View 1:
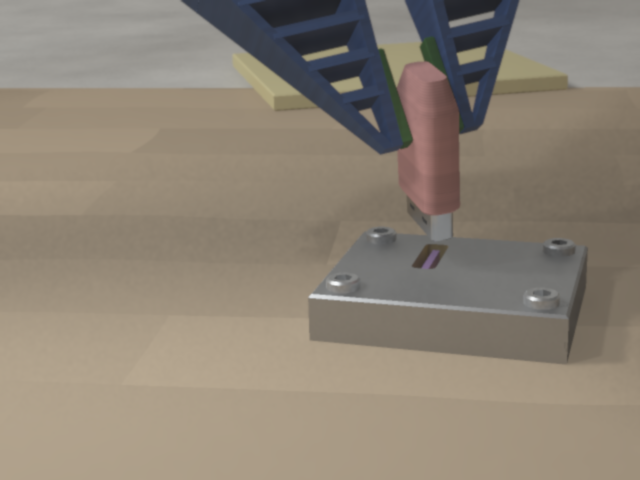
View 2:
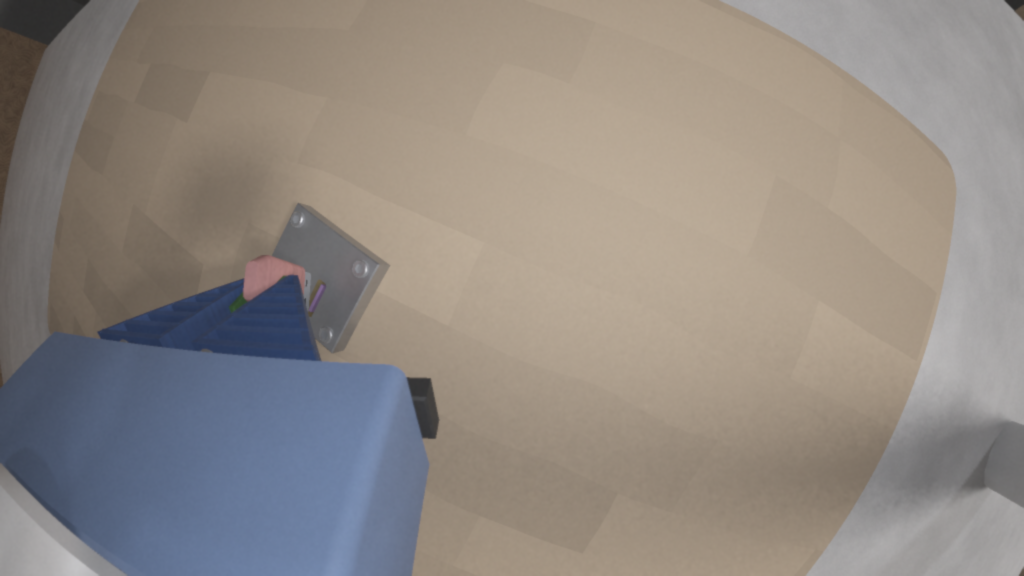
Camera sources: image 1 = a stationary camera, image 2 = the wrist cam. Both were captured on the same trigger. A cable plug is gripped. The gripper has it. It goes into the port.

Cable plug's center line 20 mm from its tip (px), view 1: (426, 134)
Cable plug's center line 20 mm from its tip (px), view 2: (274, 285)
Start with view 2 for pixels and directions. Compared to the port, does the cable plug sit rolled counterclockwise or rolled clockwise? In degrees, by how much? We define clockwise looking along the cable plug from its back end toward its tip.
33° counterclockwise
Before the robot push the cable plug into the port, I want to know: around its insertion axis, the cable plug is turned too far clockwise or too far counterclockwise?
Too far counterclockwise
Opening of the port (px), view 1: (430, 256)
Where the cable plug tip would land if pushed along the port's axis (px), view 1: (429, 260)
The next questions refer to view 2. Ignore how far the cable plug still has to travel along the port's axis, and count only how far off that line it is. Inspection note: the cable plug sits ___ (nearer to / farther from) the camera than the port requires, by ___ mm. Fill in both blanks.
Nearer to, 1 mm
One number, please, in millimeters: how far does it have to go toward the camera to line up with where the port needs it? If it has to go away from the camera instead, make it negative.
-1 mm
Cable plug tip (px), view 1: (429, 224)
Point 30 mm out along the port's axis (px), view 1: (430, 114)
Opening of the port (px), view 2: (314, 298)
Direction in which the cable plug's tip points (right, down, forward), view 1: [0.07, 0.89, 0.46]
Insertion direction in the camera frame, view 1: [0.03, 0.95, 0.31]
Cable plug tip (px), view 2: (305, 293)
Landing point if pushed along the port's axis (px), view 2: (316, 292)
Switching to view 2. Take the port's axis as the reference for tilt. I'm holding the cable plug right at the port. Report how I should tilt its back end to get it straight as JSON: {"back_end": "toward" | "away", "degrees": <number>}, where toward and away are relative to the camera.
{"back_end": "away", "degrees": 5}
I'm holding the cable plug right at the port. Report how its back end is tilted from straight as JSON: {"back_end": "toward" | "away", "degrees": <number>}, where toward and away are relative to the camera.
{"back_end": "toward", "degrees": 5}
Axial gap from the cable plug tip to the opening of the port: 8 mm
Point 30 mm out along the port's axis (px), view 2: (263, 301)
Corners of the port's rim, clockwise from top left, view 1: (426, 243), (449, 245), (434, 269), (410, 267)
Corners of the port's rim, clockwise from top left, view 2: (318, 278), (327, 285), (310, 318), (302, 311)
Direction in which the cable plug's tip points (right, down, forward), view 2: [0.07, 0.13, 0.99]
